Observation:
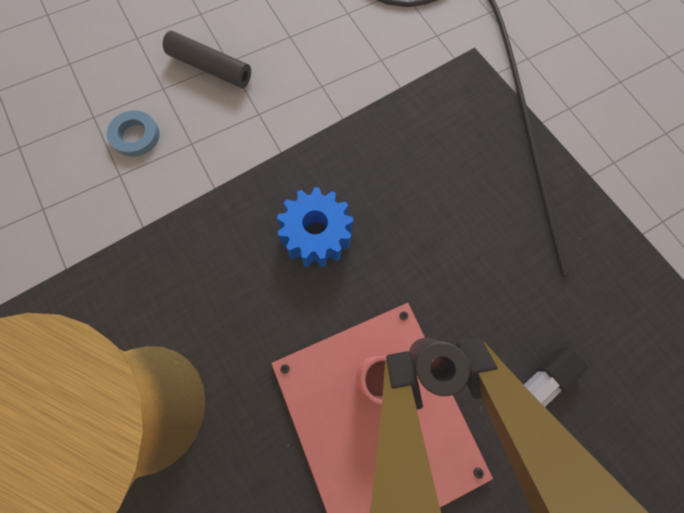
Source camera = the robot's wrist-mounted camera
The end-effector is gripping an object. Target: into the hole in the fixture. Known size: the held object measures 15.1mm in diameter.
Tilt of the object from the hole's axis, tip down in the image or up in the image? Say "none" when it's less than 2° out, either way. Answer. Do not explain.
up
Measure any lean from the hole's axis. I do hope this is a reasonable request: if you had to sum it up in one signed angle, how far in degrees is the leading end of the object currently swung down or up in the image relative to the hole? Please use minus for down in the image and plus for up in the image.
+4°
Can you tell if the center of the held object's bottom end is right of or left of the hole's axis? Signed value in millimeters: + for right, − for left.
17.6
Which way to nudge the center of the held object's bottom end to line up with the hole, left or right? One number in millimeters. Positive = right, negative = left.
-17.6
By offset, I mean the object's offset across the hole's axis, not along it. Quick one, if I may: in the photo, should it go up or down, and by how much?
Down, 10.6 mm
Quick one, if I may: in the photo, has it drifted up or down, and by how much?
Up, 10.6 mm
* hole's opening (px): (384, 380)
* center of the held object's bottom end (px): (426, 355)
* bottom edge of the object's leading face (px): (427, 373)
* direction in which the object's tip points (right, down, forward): [0.14, 0.19, 0.97]
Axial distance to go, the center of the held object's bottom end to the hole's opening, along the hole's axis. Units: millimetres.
Can't tell exactly when looking along the axis: about 0 to 14 mm. A look from the side would settle it.
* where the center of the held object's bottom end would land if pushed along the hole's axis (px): (422, 355)
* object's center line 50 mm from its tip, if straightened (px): (469, 353)
